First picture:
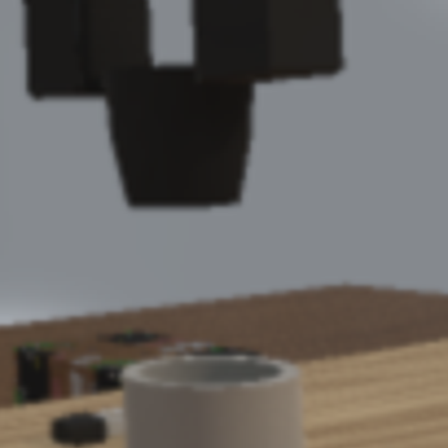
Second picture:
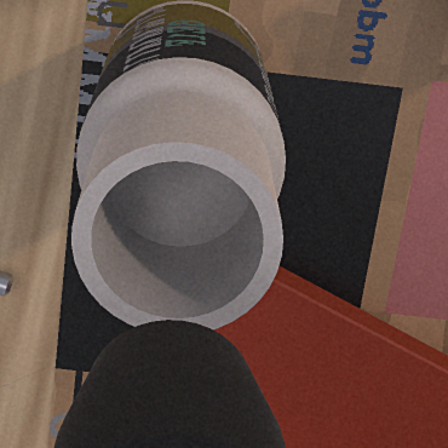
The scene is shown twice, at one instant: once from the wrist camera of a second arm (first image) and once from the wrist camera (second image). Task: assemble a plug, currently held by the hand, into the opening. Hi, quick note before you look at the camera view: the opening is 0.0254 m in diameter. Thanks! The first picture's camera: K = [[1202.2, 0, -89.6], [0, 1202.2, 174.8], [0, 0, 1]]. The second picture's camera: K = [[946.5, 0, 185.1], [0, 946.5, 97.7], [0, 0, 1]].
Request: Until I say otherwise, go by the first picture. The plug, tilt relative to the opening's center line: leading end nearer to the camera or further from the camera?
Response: Further
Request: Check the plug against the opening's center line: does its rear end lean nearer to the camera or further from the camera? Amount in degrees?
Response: Nearer, 2 deg
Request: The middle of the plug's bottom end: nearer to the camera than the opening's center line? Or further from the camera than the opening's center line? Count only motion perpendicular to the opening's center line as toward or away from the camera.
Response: Nearer
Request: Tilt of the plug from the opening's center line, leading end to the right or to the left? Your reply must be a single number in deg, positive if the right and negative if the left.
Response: 0
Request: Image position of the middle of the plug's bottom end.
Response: (183, 204)
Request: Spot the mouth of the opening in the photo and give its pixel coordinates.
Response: (210, 370)
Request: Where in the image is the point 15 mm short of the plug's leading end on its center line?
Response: (179, 119)
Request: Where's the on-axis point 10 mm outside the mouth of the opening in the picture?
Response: (207, 315)
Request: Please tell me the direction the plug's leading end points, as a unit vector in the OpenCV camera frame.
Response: [0.05, 1.00, 0.04]
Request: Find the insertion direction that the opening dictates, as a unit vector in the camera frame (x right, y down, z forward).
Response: [0.05, 1.00, 0.01]
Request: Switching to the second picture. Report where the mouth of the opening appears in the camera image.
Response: (177, 241)
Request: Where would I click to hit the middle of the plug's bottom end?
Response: (170, 392)
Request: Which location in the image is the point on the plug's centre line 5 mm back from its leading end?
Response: (170, 419)
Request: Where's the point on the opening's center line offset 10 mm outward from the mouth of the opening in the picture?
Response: (175, 274)
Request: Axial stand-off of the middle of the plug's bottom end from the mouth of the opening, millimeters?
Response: 30.2 mm
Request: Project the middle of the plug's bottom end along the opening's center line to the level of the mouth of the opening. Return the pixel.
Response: (176, 271)
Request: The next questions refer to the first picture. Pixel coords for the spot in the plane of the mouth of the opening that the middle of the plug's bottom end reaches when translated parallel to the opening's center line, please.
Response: (191, 374)
